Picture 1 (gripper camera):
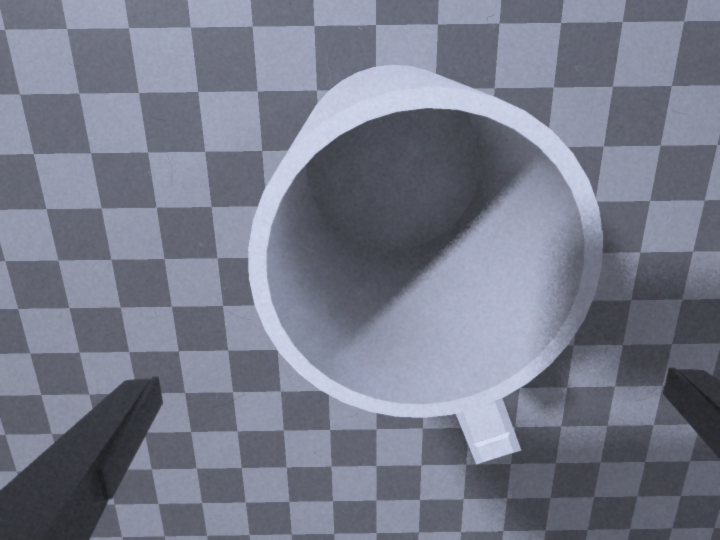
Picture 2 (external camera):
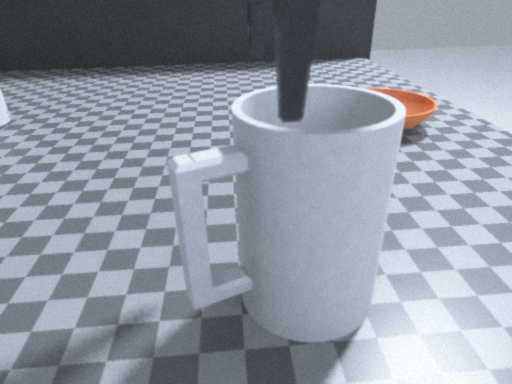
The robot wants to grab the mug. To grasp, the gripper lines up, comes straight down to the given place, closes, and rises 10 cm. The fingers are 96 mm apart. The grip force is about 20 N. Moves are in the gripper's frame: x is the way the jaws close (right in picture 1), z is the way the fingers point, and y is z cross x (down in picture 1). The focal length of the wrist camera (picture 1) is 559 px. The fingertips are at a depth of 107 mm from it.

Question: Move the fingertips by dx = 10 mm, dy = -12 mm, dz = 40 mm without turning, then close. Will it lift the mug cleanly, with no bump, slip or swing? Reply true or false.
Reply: true

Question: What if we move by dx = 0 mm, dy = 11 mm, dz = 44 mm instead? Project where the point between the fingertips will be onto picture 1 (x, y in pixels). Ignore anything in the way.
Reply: [396, 327]

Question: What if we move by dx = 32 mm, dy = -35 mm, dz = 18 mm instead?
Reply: [570, 181]

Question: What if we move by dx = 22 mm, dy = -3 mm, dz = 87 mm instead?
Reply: [454, 229]

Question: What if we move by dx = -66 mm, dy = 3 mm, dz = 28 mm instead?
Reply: [125, 335]
